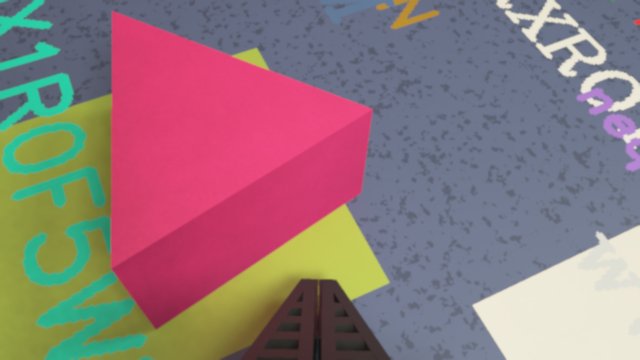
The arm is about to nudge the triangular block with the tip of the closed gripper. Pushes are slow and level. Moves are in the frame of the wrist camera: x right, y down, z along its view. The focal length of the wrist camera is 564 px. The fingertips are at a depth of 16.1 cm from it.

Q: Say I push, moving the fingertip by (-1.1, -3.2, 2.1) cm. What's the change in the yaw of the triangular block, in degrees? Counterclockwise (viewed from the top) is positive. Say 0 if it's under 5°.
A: 25
